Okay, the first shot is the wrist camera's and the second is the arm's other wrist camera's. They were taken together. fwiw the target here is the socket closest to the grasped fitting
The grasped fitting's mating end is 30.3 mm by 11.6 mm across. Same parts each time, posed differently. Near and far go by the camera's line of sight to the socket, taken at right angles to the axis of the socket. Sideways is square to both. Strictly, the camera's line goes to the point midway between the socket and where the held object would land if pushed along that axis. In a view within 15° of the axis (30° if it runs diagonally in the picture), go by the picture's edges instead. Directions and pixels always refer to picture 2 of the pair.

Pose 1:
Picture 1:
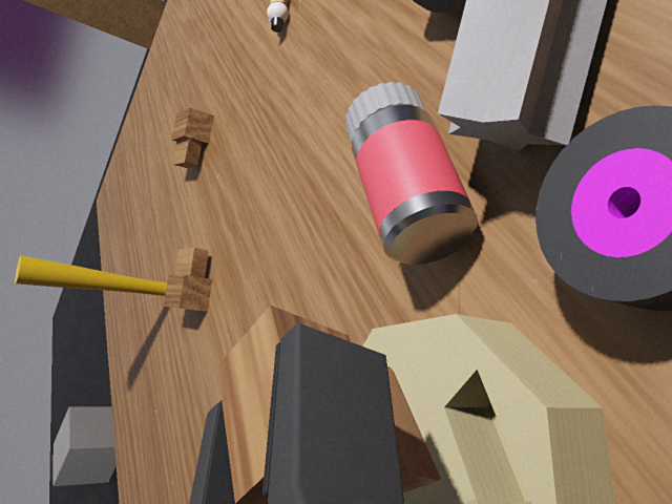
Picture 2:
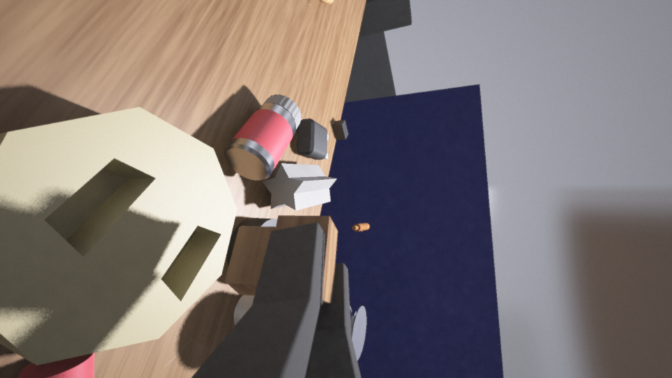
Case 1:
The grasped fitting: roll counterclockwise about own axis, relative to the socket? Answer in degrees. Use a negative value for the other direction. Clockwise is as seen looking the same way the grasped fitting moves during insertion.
+13

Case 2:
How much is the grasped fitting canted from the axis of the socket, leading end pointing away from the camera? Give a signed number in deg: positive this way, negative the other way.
-11

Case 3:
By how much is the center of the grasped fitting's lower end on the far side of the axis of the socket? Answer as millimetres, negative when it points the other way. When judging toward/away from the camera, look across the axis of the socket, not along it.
+1
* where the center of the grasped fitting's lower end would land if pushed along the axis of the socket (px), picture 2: (195, 250)

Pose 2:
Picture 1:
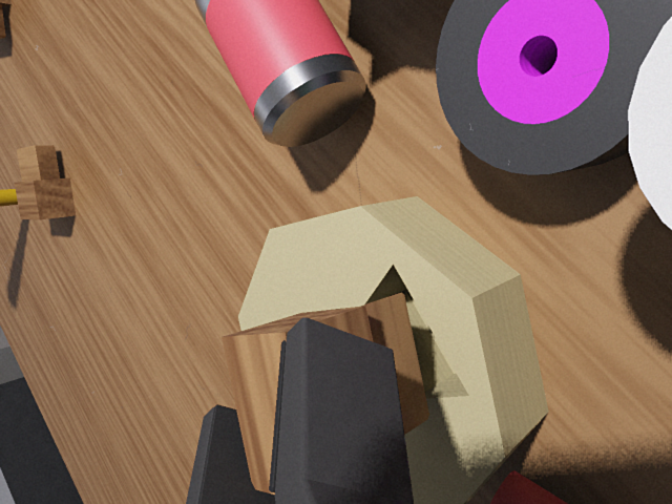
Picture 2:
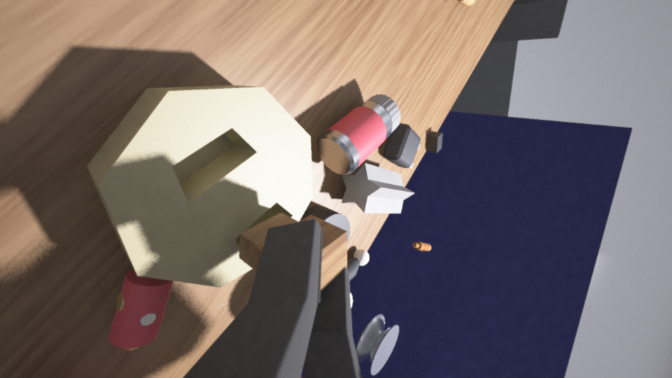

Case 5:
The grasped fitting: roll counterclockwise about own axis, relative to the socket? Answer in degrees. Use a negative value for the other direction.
-21

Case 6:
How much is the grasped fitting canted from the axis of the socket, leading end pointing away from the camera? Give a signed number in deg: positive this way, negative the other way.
-1

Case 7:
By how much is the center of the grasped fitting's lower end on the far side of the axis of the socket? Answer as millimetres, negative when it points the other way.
-3
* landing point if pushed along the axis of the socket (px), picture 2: (259, 229)

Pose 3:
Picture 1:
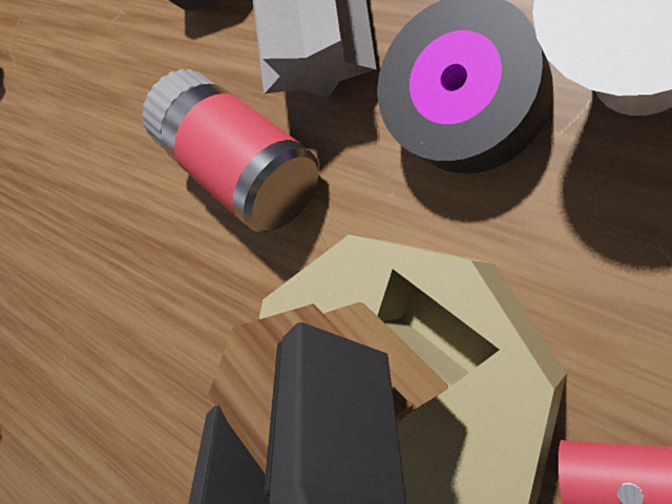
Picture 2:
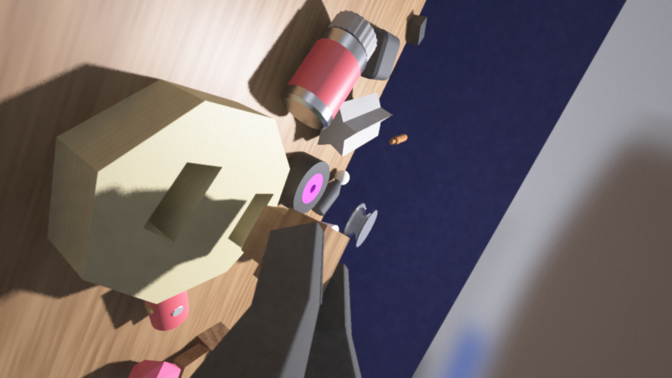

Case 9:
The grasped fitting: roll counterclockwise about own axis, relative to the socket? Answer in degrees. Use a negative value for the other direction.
-2

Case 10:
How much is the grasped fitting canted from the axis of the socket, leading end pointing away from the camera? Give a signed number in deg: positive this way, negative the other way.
+17

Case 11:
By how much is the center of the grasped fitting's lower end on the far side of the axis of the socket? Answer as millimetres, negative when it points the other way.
-7
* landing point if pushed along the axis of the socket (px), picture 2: (242, 216)
